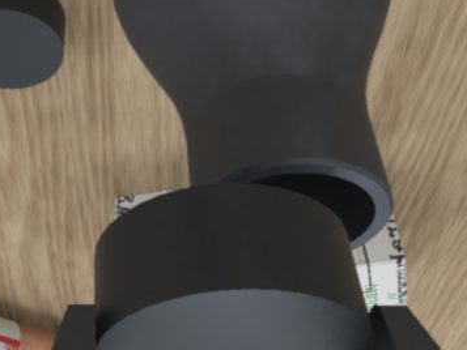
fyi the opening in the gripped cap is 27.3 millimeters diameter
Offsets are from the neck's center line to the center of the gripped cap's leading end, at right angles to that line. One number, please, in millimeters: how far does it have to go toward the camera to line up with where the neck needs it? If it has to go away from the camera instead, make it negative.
-5.1 mm
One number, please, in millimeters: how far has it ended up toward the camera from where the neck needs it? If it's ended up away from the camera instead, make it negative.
+5.1 mm
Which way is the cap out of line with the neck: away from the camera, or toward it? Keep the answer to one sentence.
It is out of line toward the camera.
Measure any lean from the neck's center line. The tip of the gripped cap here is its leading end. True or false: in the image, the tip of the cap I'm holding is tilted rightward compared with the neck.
False
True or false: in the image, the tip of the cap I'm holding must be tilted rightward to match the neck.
True
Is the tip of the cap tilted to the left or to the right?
The tip is tilted to the left.
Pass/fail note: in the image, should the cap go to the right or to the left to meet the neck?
To the right
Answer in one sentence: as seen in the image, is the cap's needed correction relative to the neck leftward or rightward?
Its needed correction is rightward.
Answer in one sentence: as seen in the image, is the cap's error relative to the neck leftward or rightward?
Its error is leftward.
